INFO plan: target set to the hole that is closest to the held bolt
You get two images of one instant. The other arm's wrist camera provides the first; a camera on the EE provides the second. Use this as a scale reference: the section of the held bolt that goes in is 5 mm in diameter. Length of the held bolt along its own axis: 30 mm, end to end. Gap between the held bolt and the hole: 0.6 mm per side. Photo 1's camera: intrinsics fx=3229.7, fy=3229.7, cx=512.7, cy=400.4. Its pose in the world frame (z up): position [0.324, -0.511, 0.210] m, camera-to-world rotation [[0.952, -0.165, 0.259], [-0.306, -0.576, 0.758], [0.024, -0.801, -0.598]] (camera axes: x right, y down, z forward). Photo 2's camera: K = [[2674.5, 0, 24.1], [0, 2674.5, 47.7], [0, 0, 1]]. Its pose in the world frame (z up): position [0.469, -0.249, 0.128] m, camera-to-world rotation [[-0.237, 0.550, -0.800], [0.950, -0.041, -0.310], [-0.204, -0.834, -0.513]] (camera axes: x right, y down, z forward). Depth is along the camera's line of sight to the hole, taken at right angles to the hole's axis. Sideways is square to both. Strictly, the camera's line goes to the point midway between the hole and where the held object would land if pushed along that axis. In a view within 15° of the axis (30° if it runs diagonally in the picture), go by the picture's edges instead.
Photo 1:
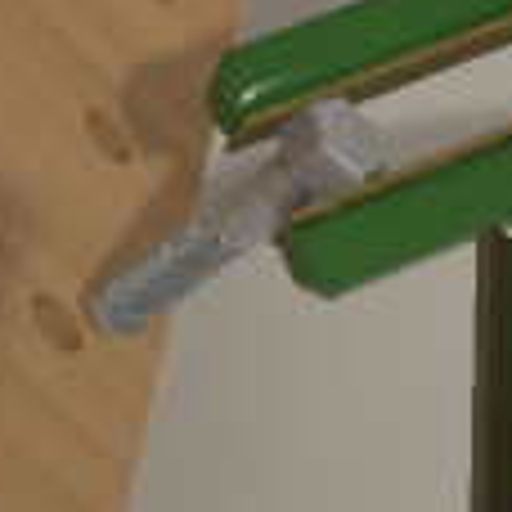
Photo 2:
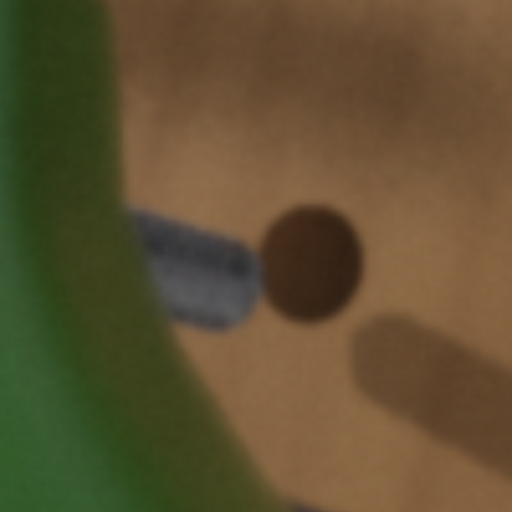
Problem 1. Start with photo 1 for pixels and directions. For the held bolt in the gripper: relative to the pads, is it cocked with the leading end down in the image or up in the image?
Down
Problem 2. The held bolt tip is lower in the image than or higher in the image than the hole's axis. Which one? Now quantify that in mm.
Lower, 2 mm
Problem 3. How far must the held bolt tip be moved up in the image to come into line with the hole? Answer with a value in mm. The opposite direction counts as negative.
2
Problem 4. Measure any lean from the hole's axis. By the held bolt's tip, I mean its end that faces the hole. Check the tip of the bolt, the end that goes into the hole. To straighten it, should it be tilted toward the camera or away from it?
Toward the camera
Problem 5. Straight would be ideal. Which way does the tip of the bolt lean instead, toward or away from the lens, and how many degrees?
Away from the lens, 5°
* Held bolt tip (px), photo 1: (113, 315)
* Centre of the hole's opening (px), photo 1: (56, 322)
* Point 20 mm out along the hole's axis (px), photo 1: (219, 203)
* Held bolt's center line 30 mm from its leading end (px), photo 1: (351, 135)
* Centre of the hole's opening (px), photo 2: (309, 263)
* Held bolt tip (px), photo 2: (224, 285)
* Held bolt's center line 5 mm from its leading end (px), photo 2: (169, 269)
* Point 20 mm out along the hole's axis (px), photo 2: (106, 220)
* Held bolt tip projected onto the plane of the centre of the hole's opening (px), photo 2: (274, 294)
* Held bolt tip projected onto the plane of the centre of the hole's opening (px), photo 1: (69, 347)
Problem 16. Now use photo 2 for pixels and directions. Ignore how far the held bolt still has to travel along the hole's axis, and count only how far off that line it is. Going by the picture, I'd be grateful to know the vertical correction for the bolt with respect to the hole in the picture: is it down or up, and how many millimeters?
Up, 2 mm
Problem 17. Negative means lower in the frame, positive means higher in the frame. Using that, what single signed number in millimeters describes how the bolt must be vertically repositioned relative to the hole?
+2 mm
